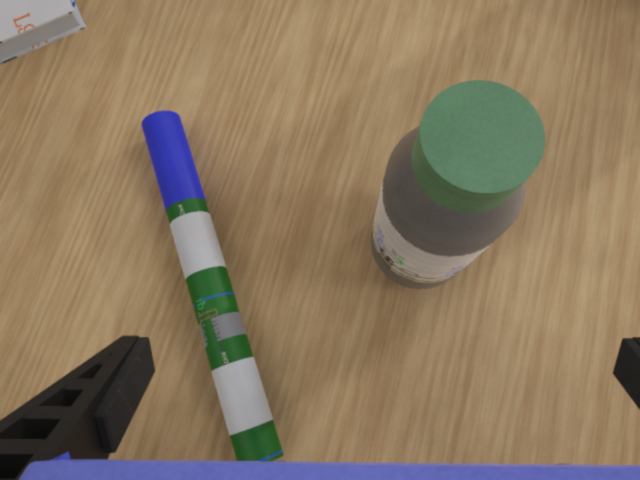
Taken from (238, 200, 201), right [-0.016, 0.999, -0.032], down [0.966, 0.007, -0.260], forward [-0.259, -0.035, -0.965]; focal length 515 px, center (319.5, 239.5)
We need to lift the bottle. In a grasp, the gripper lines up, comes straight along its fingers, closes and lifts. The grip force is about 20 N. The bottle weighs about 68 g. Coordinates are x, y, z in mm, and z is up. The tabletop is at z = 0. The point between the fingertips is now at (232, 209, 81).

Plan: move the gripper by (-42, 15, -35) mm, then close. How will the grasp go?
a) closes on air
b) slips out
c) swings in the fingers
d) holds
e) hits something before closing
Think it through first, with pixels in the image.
Open fingertips: (251, 223) and (588, 222)
Their height above the table: 46 mm
Way in: clear.
The fingers overlap it by 25 mm from their tips.
Width at the pads: 37 mm
Once gripped, the pads press on it about 10° from head-on.
Weight: about 68 g
Center of mass: (438, 207)
The pads can hold that.
Answer: d

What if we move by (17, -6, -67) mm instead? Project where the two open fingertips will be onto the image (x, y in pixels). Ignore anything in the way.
(197, 412) and (502, 414)

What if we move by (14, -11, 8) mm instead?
(78, 417) and (589, 421)

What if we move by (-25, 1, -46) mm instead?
(212, 281) and (534, 281)
